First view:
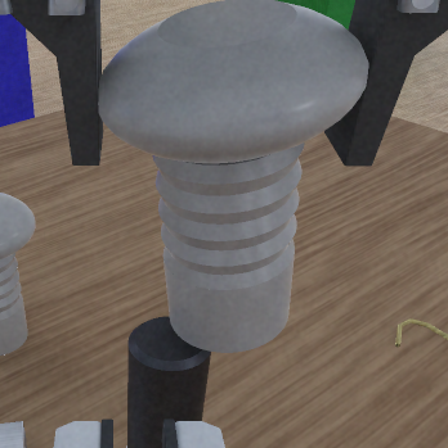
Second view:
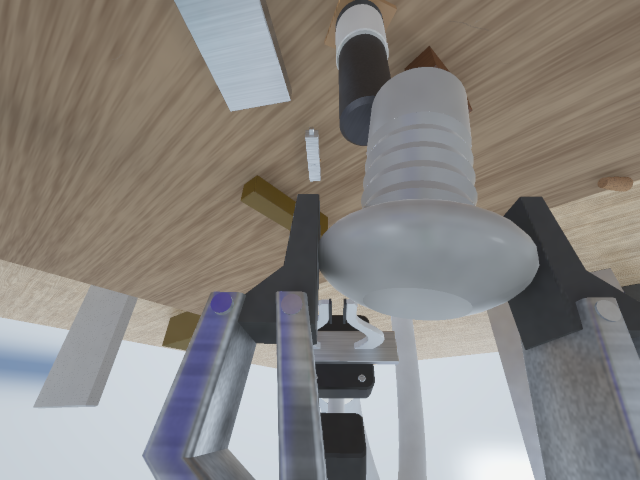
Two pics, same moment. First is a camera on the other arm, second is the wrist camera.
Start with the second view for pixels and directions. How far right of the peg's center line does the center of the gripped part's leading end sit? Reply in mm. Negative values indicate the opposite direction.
19.6

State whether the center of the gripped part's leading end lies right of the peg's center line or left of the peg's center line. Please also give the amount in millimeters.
19.6 mm right

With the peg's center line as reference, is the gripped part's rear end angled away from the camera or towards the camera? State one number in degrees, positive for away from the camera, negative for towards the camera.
1

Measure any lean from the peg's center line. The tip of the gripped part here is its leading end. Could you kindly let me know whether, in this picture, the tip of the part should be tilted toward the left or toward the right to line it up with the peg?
The tip should be tilted toward the left.

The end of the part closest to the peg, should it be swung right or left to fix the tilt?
It should be swung left.

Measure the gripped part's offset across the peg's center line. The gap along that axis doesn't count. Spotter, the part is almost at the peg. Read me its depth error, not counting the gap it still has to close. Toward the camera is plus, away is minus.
+3.0 mm

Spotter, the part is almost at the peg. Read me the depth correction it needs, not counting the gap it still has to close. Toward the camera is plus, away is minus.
-3.0 mm

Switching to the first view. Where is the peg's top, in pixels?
(170, 337)

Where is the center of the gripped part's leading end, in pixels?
(228, 312)

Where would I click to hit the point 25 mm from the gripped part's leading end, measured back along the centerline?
(227, 242)

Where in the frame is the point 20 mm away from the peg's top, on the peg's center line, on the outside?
(174, 280)

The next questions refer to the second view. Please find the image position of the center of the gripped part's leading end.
(416, 111)

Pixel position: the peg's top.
(368, 126)

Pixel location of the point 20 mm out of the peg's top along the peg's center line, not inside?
(371, 158)

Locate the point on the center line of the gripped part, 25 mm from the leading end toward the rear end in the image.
(416, 158)

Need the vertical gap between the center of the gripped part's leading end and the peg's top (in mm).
2.8

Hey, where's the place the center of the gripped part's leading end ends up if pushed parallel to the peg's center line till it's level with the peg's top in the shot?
(415, 106)

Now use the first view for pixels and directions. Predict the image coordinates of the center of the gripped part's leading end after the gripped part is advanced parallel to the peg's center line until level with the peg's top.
(226, 319)
